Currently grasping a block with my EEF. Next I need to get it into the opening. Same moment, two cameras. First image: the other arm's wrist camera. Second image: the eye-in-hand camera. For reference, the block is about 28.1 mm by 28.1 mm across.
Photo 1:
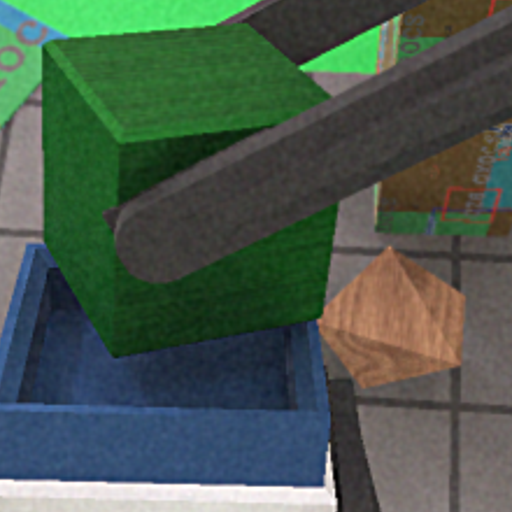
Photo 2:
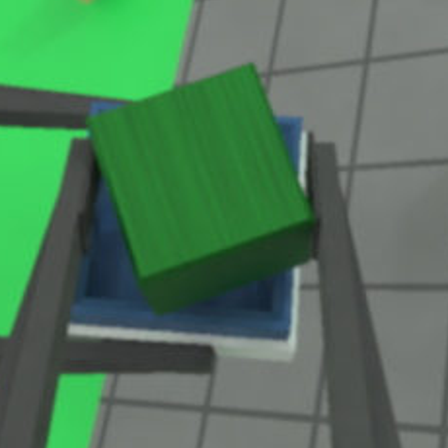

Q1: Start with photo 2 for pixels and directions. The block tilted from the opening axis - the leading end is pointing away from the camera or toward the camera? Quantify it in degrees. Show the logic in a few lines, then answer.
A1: If it were straight, the block would be seen about 17° from end-on
It's seen about 15° from end-on
Its rear end leans 17 - 15 = 2° toward the camera, so its leading end points away from the camera
So: away, 2°

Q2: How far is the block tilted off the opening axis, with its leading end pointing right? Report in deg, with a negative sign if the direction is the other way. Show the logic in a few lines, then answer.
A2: Leading end at (208,216)
20 mm back along its center line: (201,185)
If it were straight, that would be at (206,181)
The difference has a component of 5.5 px left
At about 6.19 px/mm, that's 5.5 / 6.19 = 0.9 mm
Its rear end leans asin(0.9 / 20) = 3° that way, so its leading end points right
So: 3

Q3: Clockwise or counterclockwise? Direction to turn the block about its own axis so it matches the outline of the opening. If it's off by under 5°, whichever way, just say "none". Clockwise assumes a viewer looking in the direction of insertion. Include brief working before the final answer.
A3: Across its leading end, its midline runs from (138,241) to (276,192)
Matched to the opening, that would run from (135,212) to (281,221)
So it's rolled about 24° counterclockwise
So: clockwise

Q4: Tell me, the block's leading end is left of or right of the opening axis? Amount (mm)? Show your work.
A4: Leading end at (208,216), opening at (187,211)
Gap along the axis ≈ 3.3 mm
Pushed straight in, it lands at (208,222)
Its miss has a component of 20.6 px right
Scale that way ≈ 5.47 px/mm
Offset = 20.6 / 5.47 = 3.8 mm
So: right, 3.8 mm

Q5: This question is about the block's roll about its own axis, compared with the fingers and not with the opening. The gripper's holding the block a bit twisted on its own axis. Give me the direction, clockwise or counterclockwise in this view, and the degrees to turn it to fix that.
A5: Clockwise, 20°

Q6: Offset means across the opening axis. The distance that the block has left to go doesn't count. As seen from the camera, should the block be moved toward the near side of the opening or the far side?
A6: far

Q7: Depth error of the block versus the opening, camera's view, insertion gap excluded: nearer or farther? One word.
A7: nearer
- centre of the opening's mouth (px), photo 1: (162,321)
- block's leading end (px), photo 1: (177,283)
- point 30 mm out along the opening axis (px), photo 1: (164,104)
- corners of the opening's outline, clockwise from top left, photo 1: (48,254), (285,261), (299,400), (14,393)
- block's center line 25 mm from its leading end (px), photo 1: (189,108)
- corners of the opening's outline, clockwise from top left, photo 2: (107,119), (283,132), (273,310), (83,295)
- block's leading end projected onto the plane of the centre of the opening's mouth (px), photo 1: (177,305)

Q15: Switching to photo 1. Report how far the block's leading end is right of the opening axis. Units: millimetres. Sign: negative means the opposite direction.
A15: 1.9

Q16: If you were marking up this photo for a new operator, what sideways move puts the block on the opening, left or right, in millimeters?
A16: Left, 1.9 mm
